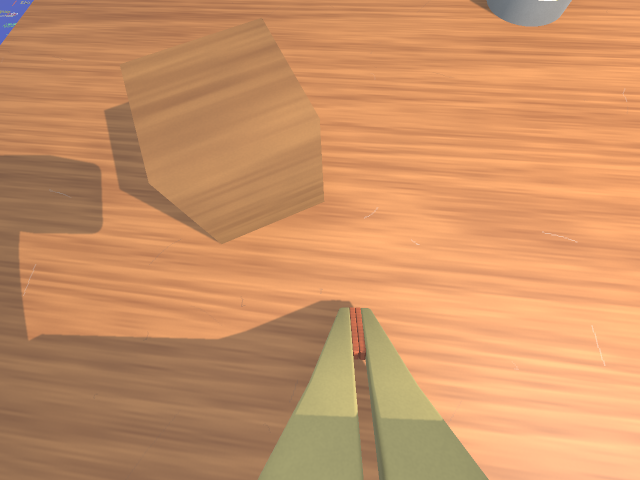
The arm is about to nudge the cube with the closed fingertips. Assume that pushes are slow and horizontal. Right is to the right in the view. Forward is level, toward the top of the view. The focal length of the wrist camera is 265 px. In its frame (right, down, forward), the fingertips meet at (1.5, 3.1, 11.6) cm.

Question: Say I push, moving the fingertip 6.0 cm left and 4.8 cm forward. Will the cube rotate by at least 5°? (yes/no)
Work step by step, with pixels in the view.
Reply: The push goes from (354, 310) to (232, 214).
In the view, it goes mostly left.
The center of mass is at (239, 144). Projected to the push's height, it's at (252, 172).
The push's line passes below the center of mass.
Pushing left, below the center of mass, turns it clockwise.
Answer: yes
